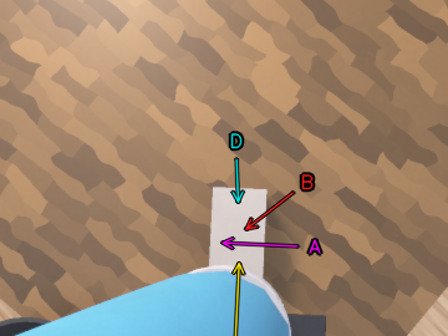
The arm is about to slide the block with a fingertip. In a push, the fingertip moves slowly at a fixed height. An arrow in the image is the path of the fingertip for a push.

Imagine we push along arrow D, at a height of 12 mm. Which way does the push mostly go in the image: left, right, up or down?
down

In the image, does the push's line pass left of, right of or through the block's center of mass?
Through it

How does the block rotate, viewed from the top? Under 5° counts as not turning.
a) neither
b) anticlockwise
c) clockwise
a
